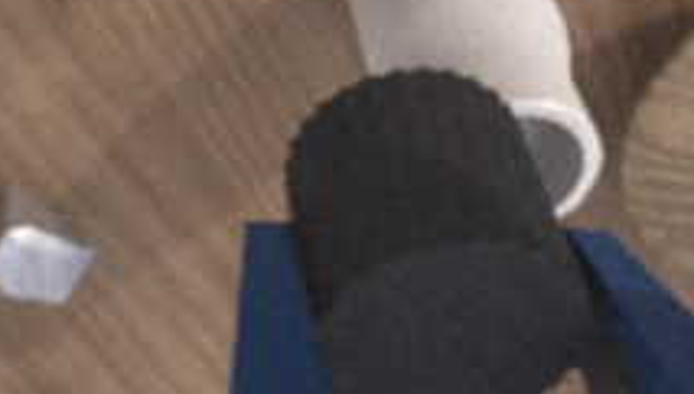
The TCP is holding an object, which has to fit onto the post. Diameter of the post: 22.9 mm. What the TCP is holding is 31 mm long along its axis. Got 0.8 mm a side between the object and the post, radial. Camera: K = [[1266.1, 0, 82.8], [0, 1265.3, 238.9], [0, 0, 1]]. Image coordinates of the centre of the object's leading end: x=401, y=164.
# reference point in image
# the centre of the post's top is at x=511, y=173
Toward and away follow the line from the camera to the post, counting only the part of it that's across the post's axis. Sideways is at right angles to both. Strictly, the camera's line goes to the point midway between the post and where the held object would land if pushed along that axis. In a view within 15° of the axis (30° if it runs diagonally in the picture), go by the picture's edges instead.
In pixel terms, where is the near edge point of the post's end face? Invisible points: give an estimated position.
x=492, y=111
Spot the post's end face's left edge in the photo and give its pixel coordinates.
x=428, y=199
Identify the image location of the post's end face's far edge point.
x=527, y=231
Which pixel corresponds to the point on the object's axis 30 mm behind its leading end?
x=448, y=332
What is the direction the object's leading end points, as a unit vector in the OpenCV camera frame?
[0.02, -0.66, 0.75]
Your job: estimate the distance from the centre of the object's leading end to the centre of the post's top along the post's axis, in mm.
1.8 mm
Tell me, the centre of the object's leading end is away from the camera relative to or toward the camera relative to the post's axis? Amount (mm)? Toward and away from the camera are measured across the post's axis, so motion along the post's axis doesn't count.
toward, 8.6 mm
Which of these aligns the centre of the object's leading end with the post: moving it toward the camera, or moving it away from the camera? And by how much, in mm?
away, 8.6 mm
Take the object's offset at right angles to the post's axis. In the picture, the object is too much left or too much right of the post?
Too much left
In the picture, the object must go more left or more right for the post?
More right
